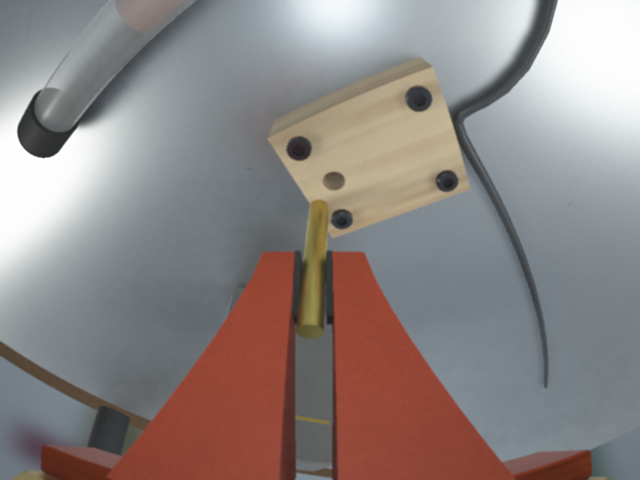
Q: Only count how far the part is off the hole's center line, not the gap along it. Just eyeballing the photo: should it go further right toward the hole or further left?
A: It should go further right.
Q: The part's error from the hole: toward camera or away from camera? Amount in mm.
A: Away from camera, 8.1 mm.
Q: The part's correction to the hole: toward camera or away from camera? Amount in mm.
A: Toward camera, 8.1 mm.
